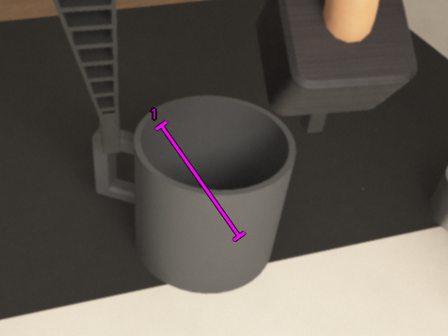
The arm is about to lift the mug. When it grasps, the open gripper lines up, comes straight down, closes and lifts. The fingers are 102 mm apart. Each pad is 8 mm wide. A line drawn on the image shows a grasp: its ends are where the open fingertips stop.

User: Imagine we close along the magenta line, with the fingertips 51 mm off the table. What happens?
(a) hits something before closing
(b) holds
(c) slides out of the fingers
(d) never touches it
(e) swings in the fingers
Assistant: b
